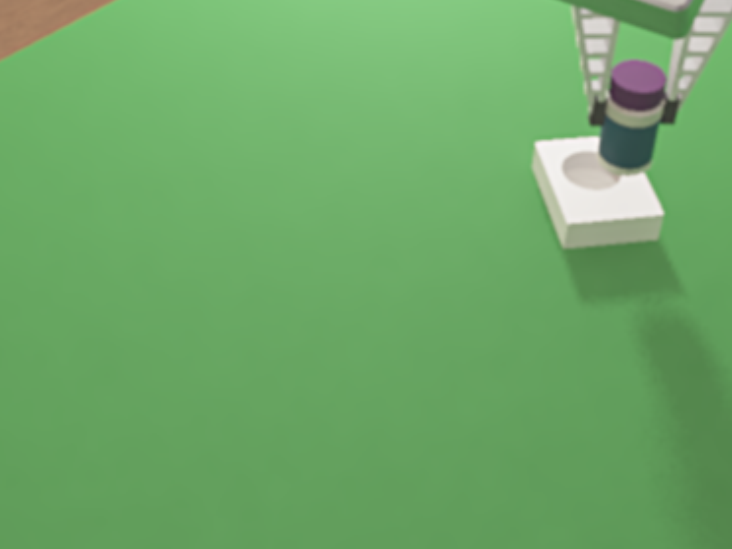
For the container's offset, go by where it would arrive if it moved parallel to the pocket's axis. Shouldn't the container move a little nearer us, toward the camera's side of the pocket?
No

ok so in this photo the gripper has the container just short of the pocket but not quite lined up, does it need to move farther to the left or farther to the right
farther to the left

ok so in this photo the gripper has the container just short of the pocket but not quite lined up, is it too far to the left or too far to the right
too far to the right
